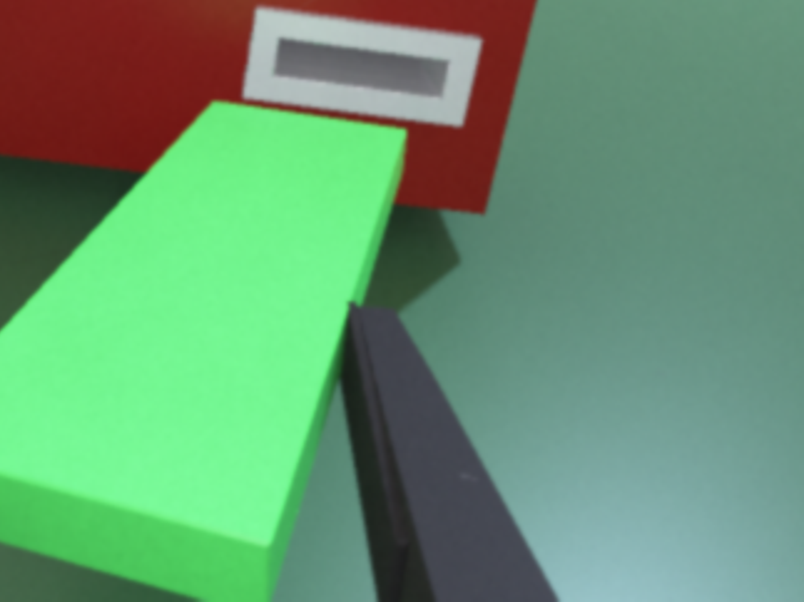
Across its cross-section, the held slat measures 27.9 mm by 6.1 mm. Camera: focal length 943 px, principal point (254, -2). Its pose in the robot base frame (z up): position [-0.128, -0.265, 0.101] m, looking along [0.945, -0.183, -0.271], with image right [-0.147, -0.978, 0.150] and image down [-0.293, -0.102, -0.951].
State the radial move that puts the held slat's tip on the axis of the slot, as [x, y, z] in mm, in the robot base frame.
[-1.2, -10.2, 3.7]
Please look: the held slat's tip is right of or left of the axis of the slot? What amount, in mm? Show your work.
Leading end at (306, 135), slot at (361, 69)
Gap along the axis ≈ 21.1 mm
Pushed straight in, it lands at (296, 81)
Its miss has a component of 66.3 px left
Scale that way ≈ 6.08 px/mm
Offset = 66.3 / 6.08 = 10.9 mm
So: Left, 10.9 mm
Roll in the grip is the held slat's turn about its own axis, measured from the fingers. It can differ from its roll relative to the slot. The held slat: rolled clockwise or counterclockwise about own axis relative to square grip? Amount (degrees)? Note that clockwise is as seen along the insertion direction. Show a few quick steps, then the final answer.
Across its leading end, its midline runs from (213, 120) to (404, 150)
Square in the fingers, that would run from (214, 117) to (403, 154)
So it's rolled about 2° counterclockwise
So: Counterclockwise, 2°
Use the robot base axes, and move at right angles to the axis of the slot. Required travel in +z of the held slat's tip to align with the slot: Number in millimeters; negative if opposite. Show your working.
Move right ≈ 10.9 mm, along [-0.11, -0.90, 0.42]
Move away from the camera ≈ 1.0 mm, along [-0.05, -0.42, -0.91]
z: 10.9 × 0.42 + 1.0 × -0.91 = 3.7 mm
So: 3.7
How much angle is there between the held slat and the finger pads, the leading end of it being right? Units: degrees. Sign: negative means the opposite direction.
17
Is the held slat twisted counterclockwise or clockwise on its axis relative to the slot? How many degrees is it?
Counterclockwise, 6°
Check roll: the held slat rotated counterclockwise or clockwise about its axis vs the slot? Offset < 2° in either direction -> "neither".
Counterclockwise
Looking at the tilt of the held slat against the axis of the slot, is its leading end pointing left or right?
Right
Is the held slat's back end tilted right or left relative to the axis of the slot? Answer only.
Left
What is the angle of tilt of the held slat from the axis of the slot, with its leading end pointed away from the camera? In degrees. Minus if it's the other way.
7
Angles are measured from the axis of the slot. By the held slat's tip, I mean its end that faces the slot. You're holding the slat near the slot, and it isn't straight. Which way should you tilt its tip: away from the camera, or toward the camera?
toward
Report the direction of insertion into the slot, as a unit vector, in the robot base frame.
[0.99, -0.12, 0.00]
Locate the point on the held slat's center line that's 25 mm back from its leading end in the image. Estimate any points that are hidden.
(260, 212)
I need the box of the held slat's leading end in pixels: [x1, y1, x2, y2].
[212, 101, 406, 170]
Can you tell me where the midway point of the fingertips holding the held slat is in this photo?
(162, 321)
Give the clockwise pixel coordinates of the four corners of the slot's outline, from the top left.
(279, 38), (449, 61), (441, 98), (273, 76)
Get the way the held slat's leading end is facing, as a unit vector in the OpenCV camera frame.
[0.27, -0.23, 0.93]
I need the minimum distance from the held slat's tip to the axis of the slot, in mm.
10.9 mm
